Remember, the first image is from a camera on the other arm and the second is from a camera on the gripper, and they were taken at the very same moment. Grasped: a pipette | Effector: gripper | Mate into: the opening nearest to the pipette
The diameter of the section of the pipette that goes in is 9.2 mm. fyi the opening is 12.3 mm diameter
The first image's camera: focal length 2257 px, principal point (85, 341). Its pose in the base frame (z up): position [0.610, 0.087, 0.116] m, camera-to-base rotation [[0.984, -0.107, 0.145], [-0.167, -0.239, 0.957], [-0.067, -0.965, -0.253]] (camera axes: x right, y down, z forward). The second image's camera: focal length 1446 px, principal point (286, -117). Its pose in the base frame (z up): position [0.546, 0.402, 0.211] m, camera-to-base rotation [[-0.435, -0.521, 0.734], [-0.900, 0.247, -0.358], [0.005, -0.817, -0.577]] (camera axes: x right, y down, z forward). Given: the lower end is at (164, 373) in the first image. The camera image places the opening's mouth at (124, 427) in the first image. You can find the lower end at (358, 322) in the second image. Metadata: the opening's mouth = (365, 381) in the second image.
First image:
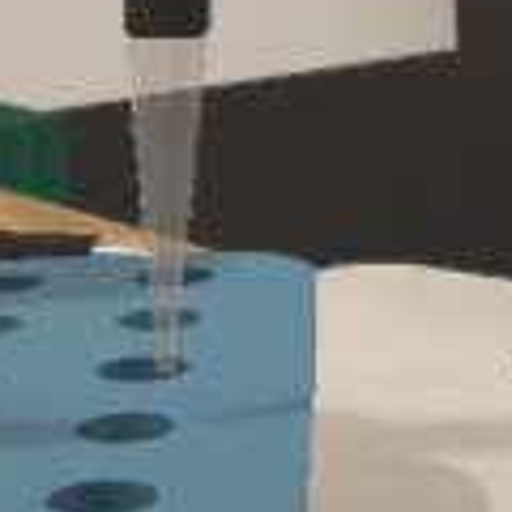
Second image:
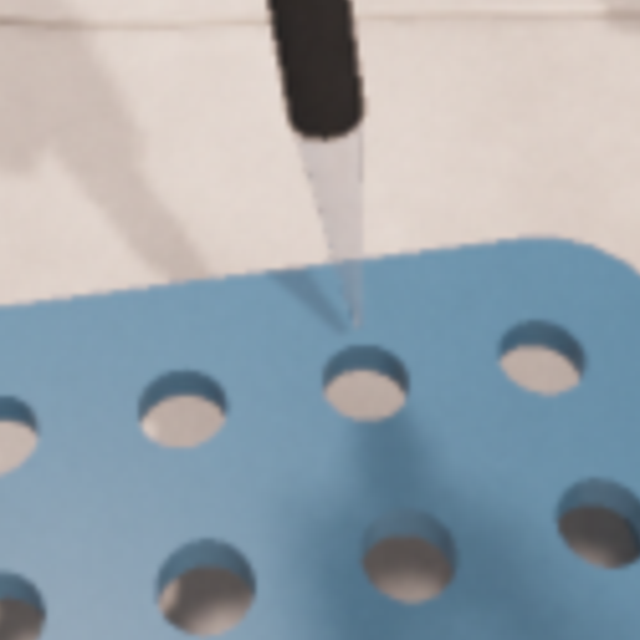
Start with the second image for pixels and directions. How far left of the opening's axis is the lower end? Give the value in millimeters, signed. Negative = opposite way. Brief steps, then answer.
Lower end at (358, 322), opening at (365, 381)
Gap along the axis ≈ 6.4 mm
Pushed straight in, it lands at (356, 351)
Its miss has a component of 10.7 px left
Scale that way ≈ 7.16 px/mm
Offset = 10.7 / 7.16 = 1.5 mm
Answer: 1.5
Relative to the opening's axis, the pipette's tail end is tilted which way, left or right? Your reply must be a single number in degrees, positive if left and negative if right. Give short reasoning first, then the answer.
Lower end at (358, 322)
50 mm back along its center line: (316, 49)
If it were straight, that would be at (372, 55)
The difference has a component of 56.3 px left
At about 8.37 px/mm, that's 56.3 / 8.37 = 6.7 mm
Its tail end leans asin(6.7 / 50) = 8° that way, so its lower end points right
Answer: 8
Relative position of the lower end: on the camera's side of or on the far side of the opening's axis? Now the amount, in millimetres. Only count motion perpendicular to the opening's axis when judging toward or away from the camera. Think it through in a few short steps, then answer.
The second image: lower end at (358, 322), opening at (365, 381)
The first image: lower end at (164, 373), opening at (124, 427)
Let g be the gap along the axis, d the offset away from the second image's camera, and s the offset to the right in the second image
s ≈ -1.5 mm
In the second image it looks 7.7 mm out along the axis: 0.58 g + 0.81 d = 7.7
In the first image it looks 6.0 mm out along the axis: 0.96 g - 0.11 d - 0.27 s = 6.0
Solving: g = 6.4 mm, d = 4.9 mm
Answer: 4.9 mm to the far side
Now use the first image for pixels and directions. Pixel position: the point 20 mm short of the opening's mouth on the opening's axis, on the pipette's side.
(113, 261)
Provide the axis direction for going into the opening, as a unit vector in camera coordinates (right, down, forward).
[0.07, 0.97, 0.25]
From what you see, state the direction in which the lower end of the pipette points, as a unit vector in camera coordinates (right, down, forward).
[0.00, 0.99, 0.14]
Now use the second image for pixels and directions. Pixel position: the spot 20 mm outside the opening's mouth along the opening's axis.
(371, 287)
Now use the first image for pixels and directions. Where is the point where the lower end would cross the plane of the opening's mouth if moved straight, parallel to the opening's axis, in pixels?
(168, 425)
